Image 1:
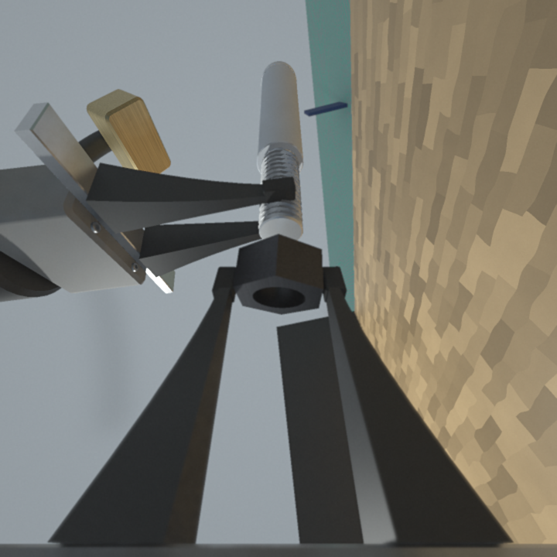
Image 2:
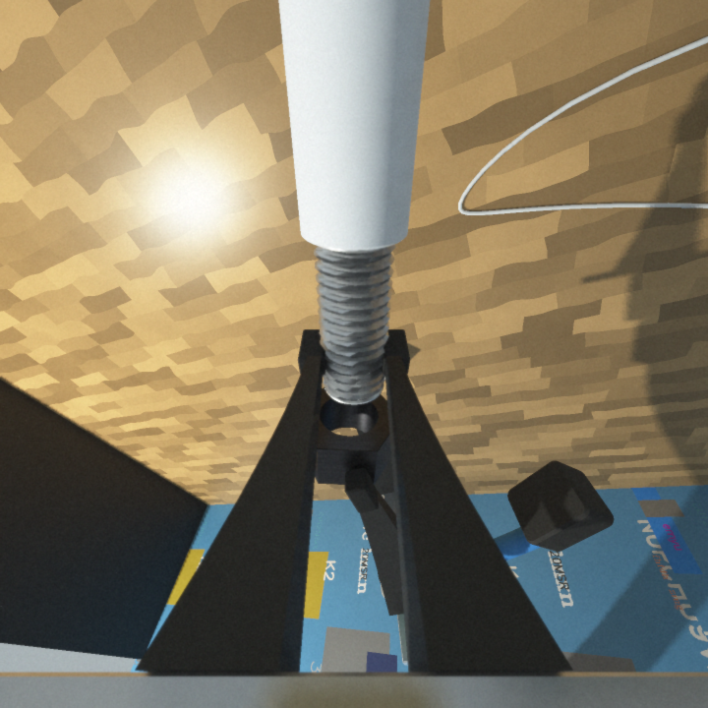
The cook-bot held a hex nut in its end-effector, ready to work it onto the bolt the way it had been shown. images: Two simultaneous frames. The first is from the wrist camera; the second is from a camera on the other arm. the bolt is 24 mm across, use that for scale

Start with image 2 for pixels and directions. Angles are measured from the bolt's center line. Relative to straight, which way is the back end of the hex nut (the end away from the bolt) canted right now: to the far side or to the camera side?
Camera side
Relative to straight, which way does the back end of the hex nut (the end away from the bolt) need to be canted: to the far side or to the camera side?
Far side
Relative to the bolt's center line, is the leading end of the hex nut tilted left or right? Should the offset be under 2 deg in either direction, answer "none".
right
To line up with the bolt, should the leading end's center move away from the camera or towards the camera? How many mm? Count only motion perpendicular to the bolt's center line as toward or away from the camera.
0 mm
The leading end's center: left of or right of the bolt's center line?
left
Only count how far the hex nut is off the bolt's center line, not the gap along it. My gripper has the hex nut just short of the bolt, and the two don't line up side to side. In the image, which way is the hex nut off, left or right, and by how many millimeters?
Left, 2 mm
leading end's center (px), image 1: (281, 260)
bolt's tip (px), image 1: (280, 232)
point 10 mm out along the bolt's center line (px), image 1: (281, 248)
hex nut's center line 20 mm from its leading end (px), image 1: (278, 297)
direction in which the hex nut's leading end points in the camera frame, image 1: [0.06, -0.88, 0.46]
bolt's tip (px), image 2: (354, 384)
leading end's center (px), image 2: (349, 413)
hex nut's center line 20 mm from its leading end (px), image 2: (347, 446)
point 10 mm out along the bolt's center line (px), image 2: (354, 402)
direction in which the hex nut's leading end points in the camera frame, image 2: [0.04, -0.84, -0.54]
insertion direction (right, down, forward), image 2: [0.00, -0.81, -0.59]
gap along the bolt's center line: 16 mm
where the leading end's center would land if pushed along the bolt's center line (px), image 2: (348, 384)
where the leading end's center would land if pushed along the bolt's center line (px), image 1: (280, 235)
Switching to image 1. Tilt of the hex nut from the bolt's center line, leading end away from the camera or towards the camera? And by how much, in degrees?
towards, 3 deg
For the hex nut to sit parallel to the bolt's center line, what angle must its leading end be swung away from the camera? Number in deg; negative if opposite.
3
